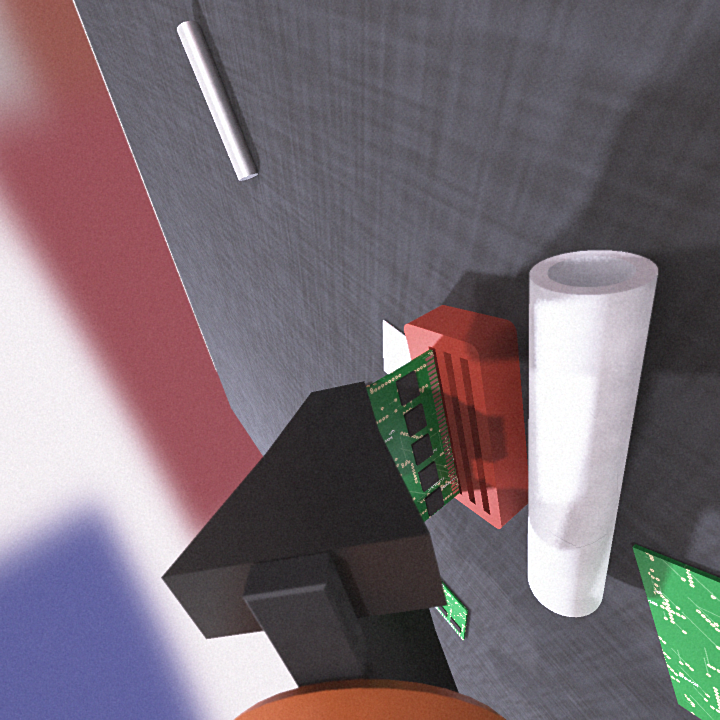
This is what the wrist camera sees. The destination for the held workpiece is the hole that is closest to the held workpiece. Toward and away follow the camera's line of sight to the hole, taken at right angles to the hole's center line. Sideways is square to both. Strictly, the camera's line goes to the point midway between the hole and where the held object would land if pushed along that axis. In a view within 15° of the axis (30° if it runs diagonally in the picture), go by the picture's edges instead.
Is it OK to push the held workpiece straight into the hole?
Yes. It's lined up and straight, so slide it straight in.
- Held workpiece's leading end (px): (446, 427)
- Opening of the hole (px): (446, 427)
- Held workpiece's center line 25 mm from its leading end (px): (398, 462)
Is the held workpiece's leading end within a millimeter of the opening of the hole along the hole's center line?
Yes
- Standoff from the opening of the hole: 0 mm
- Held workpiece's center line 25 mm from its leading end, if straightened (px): (397, 462)
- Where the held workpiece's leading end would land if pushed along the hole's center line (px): (446, 427)
